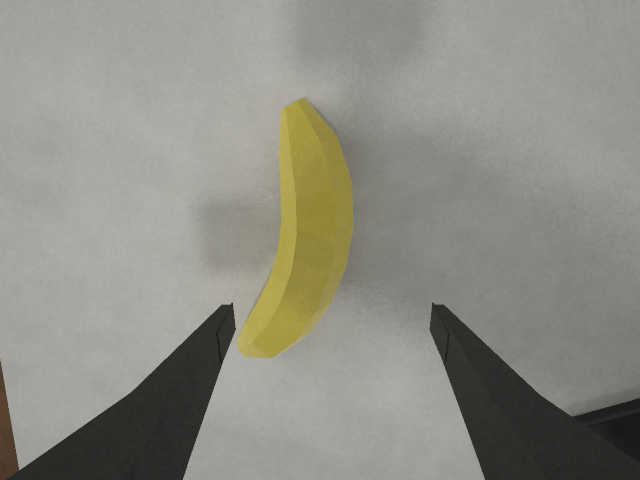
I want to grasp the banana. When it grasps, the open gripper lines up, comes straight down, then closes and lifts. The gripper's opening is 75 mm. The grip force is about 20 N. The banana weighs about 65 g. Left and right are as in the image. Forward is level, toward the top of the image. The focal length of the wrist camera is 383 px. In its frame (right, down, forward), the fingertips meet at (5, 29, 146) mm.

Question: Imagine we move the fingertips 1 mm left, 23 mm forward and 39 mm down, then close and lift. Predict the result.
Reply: It's held firmly, and lifts cleanly.
